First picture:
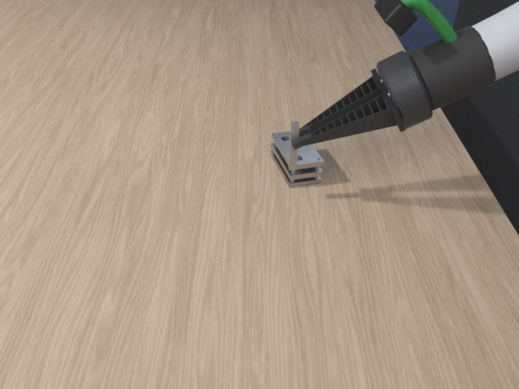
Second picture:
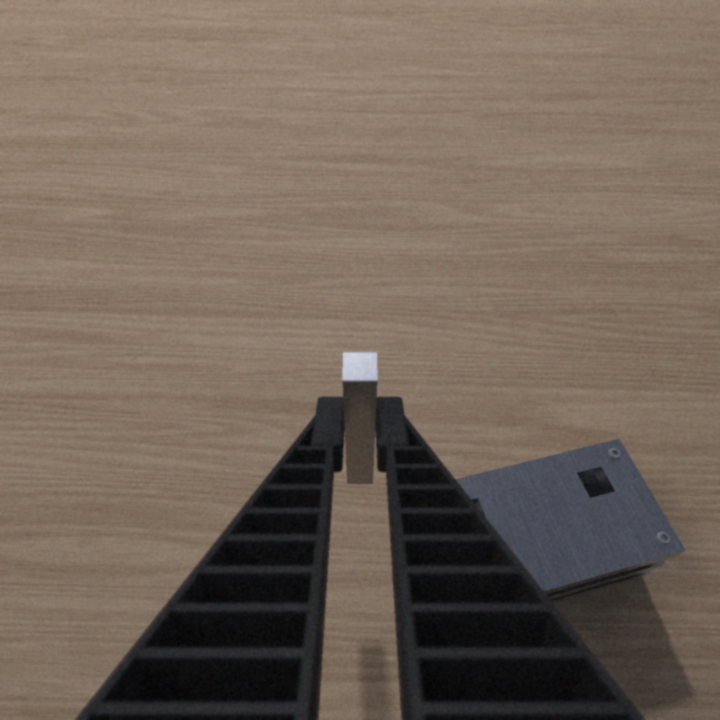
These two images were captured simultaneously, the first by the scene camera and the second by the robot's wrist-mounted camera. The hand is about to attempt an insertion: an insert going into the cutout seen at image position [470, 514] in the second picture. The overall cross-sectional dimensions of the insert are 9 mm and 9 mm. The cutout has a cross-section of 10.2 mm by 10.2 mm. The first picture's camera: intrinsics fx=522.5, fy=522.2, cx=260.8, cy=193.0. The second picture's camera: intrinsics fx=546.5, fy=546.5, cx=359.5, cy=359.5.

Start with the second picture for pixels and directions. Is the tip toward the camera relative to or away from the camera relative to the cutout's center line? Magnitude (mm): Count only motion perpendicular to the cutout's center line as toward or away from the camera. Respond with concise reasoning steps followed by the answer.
The second picture: tip at x=360, y=471, cutout at x=470, y=514
The first picture: tip at x=292, y=168, cutout at x=298, y=158
Let g be the gap along the axis, d the offset away from the second picture's camera, and s the offset to the right in the second picture
s ≈ -40.7 mm
In the second picture it looks -4.6 mm out along the axis: 0.38 g + 0.89 d + 0.24 s = -4.6
In the first picture it looks -13.0 mm out along the axis: 0.84 g + 0.06 d + 0.54 s = -13.0
Solving: g = 10.6 mm, d = 1.3 mm
Answer: away, 1.3 mm
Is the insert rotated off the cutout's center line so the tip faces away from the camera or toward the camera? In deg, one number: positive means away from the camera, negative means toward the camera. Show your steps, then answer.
If it were straight, the insert would be seen about 24° from end-on
It's seen about 26° from end-on
Its back end leans 26 - 24 = 2° away from the camera, so its tip points toward the camera
Answer: -2
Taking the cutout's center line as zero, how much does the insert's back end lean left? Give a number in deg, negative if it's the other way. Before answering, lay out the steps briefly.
Tip at x=360, y=471
50 mm back along its center line: x=359, y=392
If it were straight, that would be at x=360, y=396
The difference has a component of 1.3 px left
At about 3.56 px/mm, that's 1.3 / 3.56 = 0.4 mm
Its back end leans asin(0.4 / 50) = 0° that way
Answer: 0
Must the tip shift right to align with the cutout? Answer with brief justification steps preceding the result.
Tip at x=360, y=471, cutout at x=470, y=514
Gap along the axis ≈ 10.5 mm
Pushed straight in, it lands at x=360, y=483
Its miss has a component of 114.1 px left
Scale that way ≈ 2.8 px/mm
Offset = 114.1 / 2.8 = 40.8 mm
Answer: yes
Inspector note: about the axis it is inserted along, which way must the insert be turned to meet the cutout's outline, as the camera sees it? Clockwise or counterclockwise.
counterclockwise
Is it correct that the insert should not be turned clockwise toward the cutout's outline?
Yes
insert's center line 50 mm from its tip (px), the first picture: x=294, y=132
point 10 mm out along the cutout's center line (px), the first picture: x=298, y=151
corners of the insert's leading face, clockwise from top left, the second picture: x=347, y=460, x=372, y=460, x=372, y=483, x=347, y=483
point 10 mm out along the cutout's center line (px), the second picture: x=474, y=504
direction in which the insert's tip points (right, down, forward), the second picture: [0.00, 0.61, 0.80]
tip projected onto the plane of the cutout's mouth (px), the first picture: x=291, y=175
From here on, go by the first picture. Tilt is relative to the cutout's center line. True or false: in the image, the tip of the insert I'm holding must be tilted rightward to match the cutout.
False
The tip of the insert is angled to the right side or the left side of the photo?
It is angled to the right side.
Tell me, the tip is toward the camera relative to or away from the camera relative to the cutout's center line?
toward
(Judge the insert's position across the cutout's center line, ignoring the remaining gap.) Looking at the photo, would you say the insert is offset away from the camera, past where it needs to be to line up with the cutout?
No
